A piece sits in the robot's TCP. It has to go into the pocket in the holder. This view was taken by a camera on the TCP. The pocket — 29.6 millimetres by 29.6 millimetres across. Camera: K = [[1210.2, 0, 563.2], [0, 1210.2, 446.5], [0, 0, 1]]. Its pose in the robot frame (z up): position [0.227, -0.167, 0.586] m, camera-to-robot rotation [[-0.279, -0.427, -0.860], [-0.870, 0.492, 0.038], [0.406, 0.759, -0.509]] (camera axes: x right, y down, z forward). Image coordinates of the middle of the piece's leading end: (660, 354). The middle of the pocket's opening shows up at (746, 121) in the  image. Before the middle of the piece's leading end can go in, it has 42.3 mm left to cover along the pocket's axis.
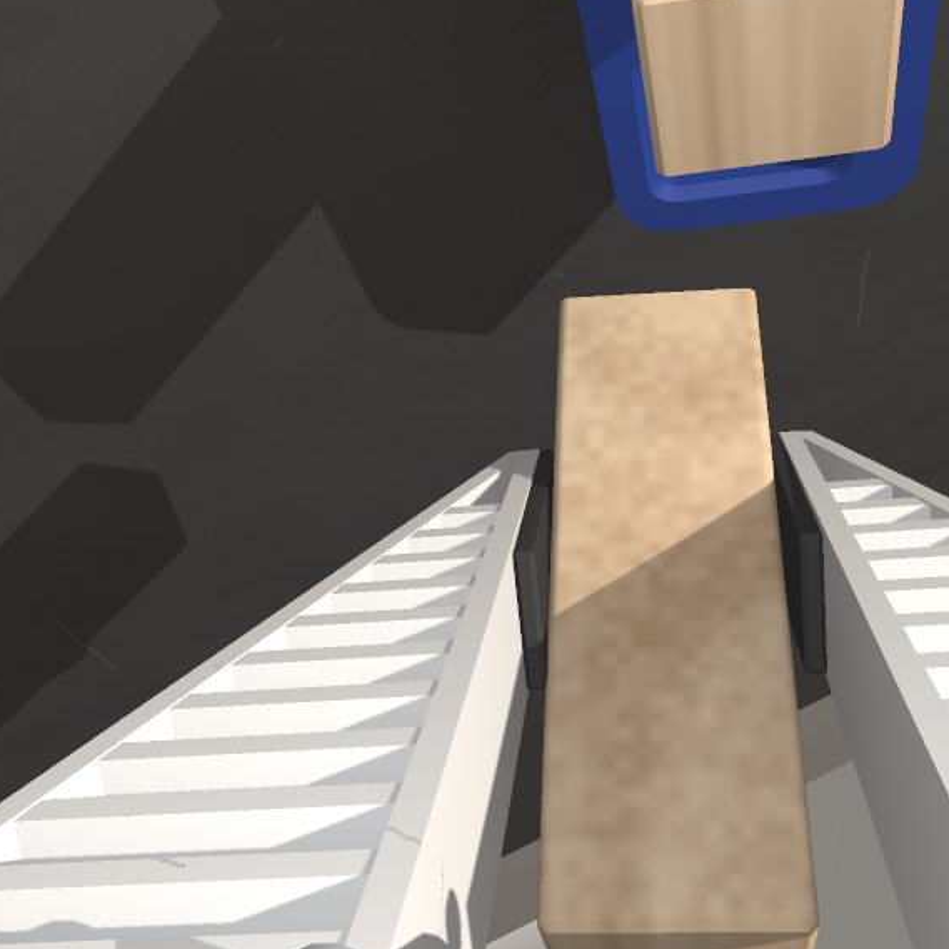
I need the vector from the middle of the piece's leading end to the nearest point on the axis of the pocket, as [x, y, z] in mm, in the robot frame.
[-3.0, -14.5, 6.3]
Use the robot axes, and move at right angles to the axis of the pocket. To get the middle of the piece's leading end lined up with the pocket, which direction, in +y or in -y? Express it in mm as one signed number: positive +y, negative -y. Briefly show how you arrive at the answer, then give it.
Move right ≈ 16.0 mm, along [-0.12, -0.91, 0.39]
Move away from the camera ≈ 1.1 mm, along [-0.99, 0.13, 0.00]
y: 16.0 × -0.91 + 1.1 × 0.13 = -14.4 mm
So: -14.4
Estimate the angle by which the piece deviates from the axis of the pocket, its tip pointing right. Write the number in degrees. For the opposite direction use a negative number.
1
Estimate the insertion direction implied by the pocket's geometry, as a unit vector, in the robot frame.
[-0.05, -0.39, -0.92]
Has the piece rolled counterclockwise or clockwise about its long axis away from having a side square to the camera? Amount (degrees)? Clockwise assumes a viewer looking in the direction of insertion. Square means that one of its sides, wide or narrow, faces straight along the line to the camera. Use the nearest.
counterclockwise, 1°
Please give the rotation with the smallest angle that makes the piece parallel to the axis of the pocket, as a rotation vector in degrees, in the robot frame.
[0, -8, 3]
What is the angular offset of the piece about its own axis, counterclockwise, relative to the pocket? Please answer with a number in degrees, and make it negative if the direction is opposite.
-4
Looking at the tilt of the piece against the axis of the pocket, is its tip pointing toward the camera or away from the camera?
away
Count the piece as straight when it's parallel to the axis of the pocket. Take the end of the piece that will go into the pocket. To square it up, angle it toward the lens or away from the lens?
Toward the lens
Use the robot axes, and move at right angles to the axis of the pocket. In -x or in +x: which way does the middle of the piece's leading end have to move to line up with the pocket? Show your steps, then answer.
Move right ≈ 16.0 mm, along [-0.12, -0.91, 0.39]
Move away from the camera ≈ 1.1 mm, along [-0.99, 0.13, 0.00]
x: 16.0 × -0.12 + 1.1 × -0.99 = -3.0 mm
So: -x
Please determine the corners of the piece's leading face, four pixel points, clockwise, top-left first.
(566, 298), (748, 287), (745, 404), (583, 412)
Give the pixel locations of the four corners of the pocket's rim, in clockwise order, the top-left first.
(641, 63), (846, 33), (840, 173), (661, 196)
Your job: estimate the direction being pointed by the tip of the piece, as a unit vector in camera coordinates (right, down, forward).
[0.03, -0.79, 0.61]
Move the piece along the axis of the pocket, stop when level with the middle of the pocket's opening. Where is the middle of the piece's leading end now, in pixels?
(643, 130)
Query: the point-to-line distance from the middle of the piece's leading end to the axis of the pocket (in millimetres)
16.1 mm
